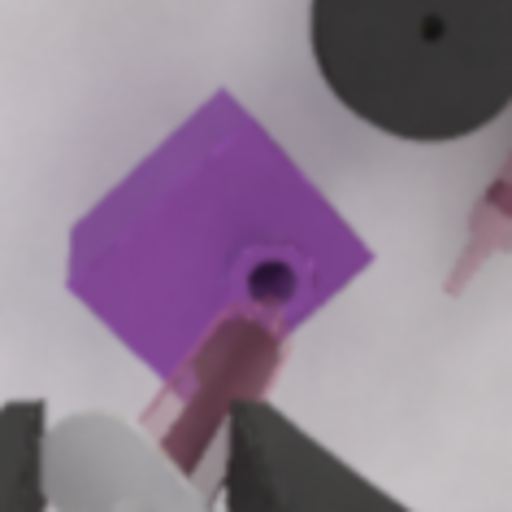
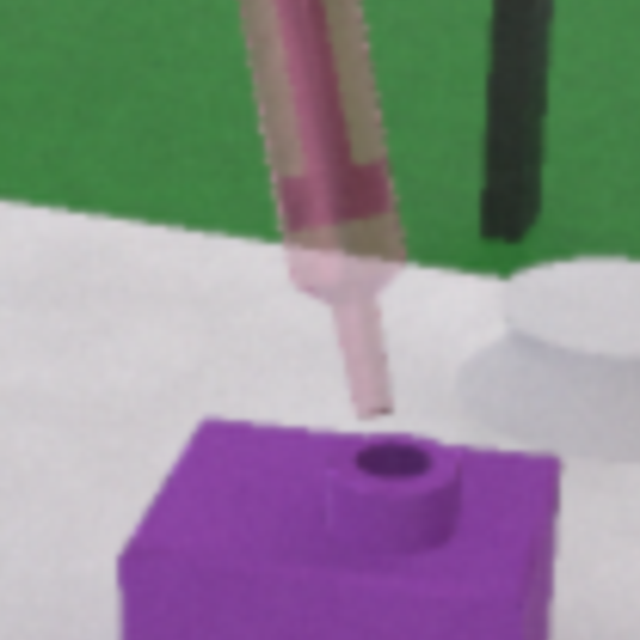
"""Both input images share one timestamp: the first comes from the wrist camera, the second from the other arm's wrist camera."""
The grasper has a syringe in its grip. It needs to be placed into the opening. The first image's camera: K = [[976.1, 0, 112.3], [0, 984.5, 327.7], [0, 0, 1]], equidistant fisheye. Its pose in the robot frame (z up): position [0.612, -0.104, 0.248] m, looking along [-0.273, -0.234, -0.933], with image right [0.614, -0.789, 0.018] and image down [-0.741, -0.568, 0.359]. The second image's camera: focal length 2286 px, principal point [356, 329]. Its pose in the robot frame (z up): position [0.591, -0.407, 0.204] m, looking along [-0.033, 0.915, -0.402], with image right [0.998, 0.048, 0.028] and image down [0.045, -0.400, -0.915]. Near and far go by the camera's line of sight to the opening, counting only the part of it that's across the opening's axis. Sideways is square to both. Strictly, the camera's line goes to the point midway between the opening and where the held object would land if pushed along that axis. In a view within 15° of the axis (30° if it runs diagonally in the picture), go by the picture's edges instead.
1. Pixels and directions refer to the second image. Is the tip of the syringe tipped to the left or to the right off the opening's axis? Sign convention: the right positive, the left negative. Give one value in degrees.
12
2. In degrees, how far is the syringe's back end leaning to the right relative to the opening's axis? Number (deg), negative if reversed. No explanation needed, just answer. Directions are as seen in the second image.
-12
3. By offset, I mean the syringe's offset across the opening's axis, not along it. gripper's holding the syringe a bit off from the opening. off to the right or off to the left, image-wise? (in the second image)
to the left
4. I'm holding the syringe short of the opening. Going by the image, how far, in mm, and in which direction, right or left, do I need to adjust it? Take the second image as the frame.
2.5 mm, right
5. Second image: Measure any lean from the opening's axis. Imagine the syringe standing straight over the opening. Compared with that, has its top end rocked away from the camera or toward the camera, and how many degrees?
Away from the camera, 18 degrees.
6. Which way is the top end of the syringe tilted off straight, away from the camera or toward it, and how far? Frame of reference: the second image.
Away from the camera, 18 degrees
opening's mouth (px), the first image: [271, 284]
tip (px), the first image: [271, 308]
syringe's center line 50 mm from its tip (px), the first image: [195, 427]
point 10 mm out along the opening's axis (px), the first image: [281, 302]
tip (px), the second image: [375, 413]
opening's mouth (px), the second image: [394, 460]
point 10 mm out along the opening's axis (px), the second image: [397, 385]
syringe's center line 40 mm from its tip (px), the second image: [313, 81]
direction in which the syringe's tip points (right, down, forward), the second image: [0.18, 0.98, 0.10]
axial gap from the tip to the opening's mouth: 0.64 cm
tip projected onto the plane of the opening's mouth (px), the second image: [373, 462]
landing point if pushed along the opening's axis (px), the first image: [265, 296]
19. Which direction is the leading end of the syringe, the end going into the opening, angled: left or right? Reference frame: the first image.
right
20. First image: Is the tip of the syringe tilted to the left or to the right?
The tip is tilted to the right.
